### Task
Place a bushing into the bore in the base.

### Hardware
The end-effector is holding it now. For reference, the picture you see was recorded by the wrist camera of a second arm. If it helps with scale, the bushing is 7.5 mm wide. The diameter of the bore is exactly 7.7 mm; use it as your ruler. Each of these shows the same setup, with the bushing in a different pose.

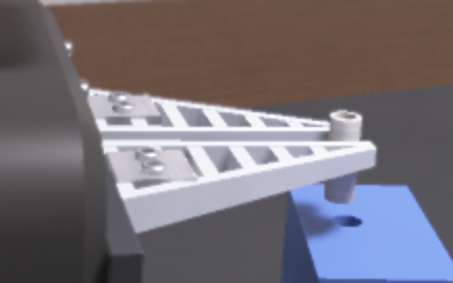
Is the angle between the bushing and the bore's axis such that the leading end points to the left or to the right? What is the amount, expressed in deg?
0.0°
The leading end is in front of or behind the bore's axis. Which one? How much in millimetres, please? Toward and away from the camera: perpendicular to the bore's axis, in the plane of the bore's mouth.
2.8 mm in front
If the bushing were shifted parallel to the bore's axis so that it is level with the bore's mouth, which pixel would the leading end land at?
(336, 224)

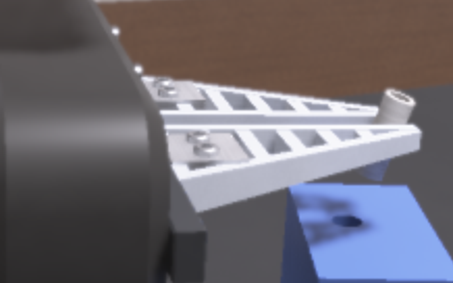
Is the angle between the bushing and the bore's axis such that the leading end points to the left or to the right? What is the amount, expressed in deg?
17.0° left
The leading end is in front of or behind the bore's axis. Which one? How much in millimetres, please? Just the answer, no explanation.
1.2 mm behind
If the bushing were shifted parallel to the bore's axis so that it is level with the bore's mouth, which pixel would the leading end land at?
(363, 220)

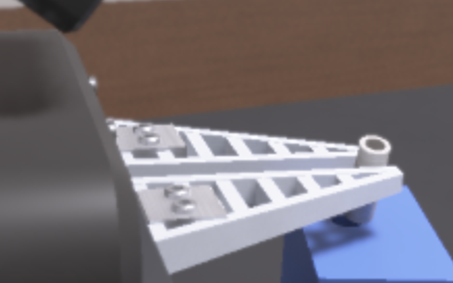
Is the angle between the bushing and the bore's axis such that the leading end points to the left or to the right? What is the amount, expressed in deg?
6.3° left
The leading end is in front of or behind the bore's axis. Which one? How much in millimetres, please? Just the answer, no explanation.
1.3 mm behind
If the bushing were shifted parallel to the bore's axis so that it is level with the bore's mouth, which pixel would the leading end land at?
(358, 220)

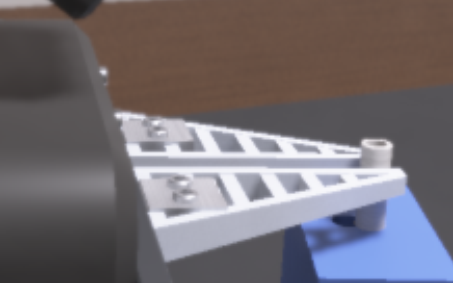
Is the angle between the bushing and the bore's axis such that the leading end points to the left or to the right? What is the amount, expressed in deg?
0.4° right
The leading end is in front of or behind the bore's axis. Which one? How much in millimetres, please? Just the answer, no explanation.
1.7 mm in front
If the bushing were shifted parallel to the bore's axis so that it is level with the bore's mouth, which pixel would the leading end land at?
(369, 226)

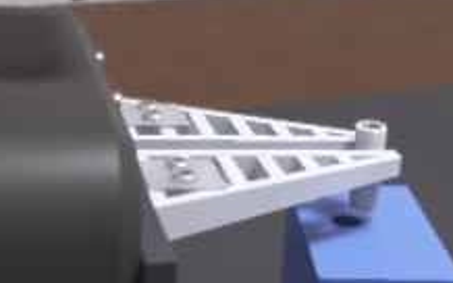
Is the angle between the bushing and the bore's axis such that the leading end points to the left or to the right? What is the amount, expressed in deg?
0.2° left
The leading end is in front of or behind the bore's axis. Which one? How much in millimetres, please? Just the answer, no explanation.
2.1 mm behind
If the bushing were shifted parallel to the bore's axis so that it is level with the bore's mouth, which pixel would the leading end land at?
(362, 219)

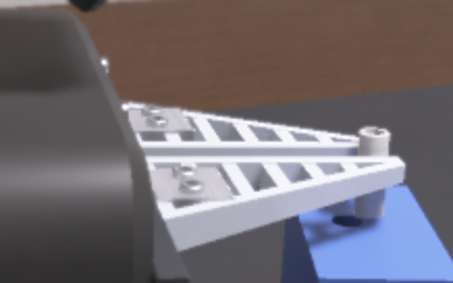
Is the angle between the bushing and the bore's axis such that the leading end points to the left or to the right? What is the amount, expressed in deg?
1.4° right
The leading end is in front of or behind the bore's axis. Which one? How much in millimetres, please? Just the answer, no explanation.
1.9 mm behind
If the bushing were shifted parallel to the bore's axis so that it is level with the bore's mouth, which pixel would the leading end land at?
(368, 220)

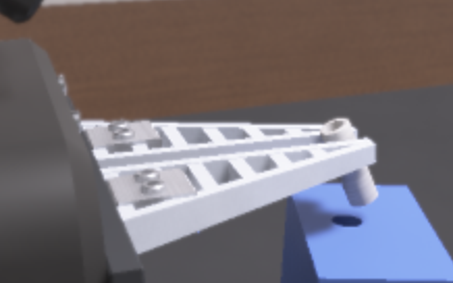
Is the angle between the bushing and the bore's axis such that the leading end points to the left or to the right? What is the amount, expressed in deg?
24.4° right
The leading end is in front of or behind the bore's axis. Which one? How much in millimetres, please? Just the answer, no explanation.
1.6 mm behind
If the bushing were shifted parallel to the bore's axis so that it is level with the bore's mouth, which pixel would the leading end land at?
(361, 220)

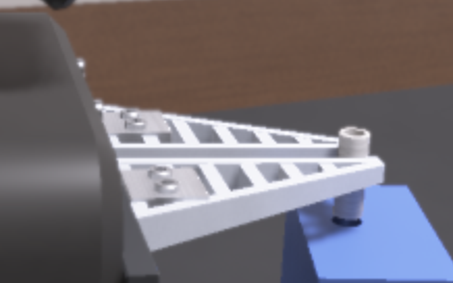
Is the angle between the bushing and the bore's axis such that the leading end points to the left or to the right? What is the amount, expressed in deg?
0.0°
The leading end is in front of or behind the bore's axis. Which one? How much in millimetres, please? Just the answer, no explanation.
0.0 mm
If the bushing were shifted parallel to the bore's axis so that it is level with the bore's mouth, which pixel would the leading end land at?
(346, 221)
